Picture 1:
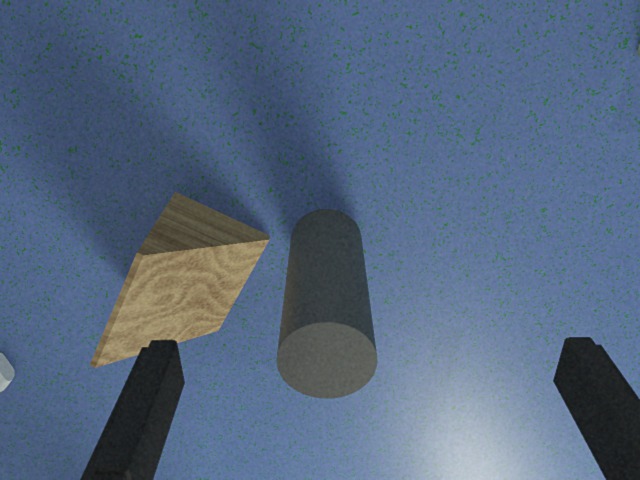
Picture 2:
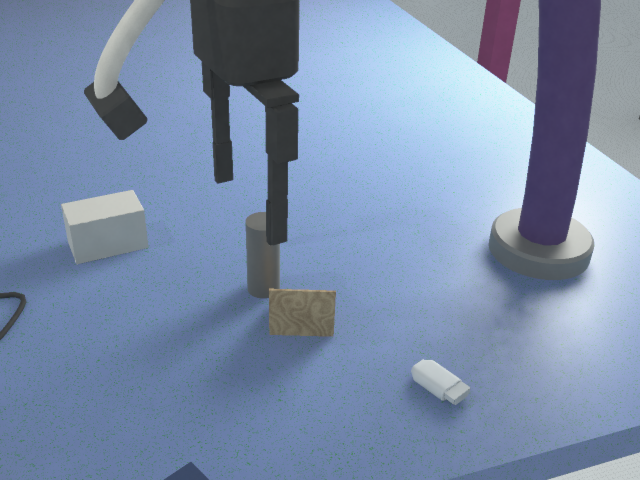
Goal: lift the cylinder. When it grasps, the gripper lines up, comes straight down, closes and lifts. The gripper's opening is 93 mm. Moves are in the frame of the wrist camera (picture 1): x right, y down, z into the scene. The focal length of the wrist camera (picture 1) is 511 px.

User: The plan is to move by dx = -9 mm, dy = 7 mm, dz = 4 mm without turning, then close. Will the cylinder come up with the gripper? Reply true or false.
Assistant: false
